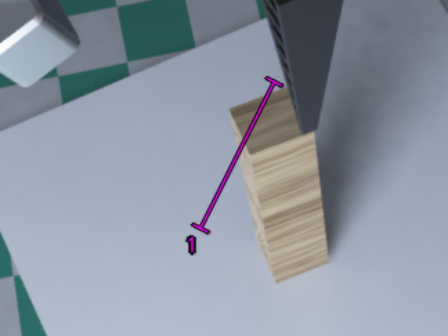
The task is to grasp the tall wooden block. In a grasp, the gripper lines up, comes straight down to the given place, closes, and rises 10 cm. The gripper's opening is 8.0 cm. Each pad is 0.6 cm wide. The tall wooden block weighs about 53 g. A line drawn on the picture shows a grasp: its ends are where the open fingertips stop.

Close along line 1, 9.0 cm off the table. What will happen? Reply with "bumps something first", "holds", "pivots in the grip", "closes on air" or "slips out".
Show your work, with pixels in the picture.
Open fingertips: [200, 228] and [274, 81]
Way in: clear.
The fingers overlap it by 3.6 cm from their tips.
They meet a corner or a slope.
That's too steep for friction to hold.
Answer: slips out
